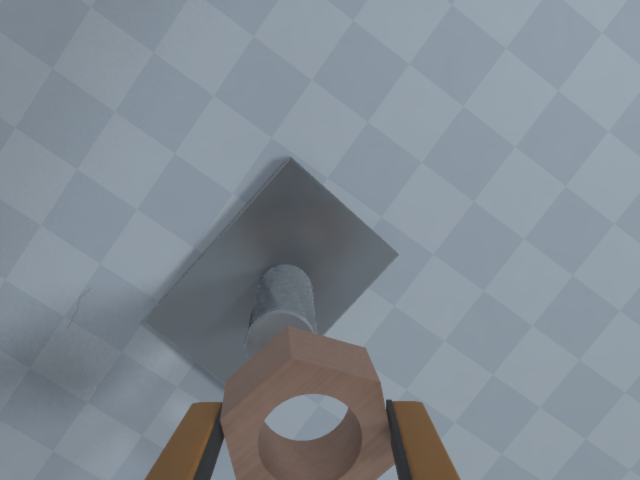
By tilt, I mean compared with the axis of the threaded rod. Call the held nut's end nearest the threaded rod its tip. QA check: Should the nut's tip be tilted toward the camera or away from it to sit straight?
The tip should be tilted 2° away from the camera.

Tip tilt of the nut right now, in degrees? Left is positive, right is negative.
+3°

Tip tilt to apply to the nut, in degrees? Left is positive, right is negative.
-3°

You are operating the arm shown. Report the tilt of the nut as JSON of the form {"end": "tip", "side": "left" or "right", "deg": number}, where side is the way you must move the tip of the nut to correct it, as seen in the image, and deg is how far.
{"end": "tip", "side": "right", "deg": 3}

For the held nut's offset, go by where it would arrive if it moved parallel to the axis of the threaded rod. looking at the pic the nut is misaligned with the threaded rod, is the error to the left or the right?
to the right

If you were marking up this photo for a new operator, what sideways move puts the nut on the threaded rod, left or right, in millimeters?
Left, 6.0 mm

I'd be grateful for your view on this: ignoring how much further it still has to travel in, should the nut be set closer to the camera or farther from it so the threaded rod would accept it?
closer
